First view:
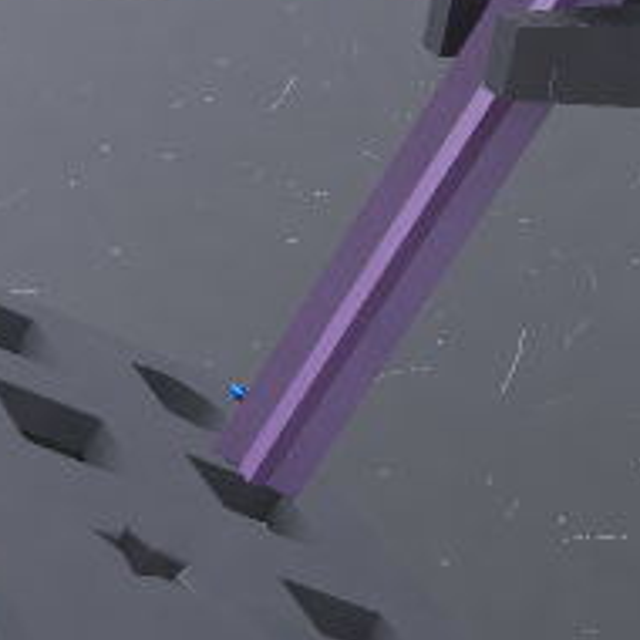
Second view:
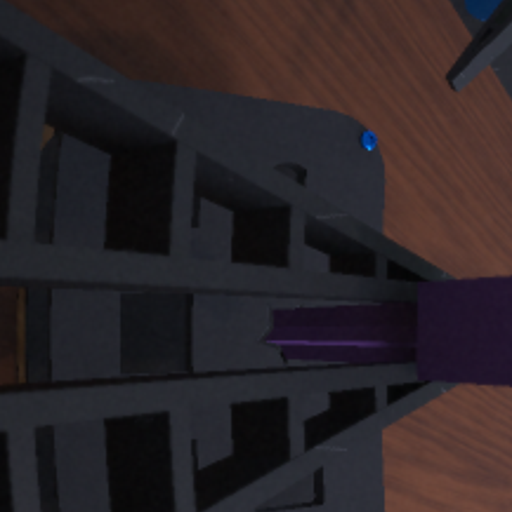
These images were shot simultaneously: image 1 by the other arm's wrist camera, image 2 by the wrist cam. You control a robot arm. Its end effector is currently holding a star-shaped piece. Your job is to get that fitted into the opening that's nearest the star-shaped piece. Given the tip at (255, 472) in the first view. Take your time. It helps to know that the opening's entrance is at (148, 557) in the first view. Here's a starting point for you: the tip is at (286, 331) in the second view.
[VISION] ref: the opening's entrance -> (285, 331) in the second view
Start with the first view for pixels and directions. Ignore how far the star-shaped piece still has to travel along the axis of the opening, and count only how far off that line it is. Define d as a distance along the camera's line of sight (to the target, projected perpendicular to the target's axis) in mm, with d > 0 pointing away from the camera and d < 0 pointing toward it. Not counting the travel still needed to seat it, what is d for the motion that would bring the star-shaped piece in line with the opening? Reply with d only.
-3.2
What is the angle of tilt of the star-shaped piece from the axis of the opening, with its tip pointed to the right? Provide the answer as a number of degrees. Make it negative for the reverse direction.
0
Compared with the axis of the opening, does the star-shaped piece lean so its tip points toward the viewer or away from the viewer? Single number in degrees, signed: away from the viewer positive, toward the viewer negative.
0
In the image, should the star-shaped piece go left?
Yes
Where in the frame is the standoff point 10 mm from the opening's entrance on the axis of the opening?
(199, 476)
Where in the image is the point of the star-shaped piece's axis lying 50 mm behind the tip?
(551, 9)
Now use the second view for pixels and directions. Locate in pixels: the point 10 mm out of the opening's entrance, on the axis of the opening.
(305, 331)
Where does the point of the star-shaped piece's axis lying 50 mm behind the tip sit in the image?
(430, 331)
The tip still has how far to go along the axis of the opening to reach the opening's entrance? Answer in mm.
12.4 mm
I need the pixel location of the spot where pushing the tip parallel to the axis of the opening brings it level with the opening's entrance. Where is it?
(261, 332)
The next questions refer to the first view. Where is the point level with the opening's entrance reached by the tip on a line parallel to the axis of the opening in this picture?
(191, 572)
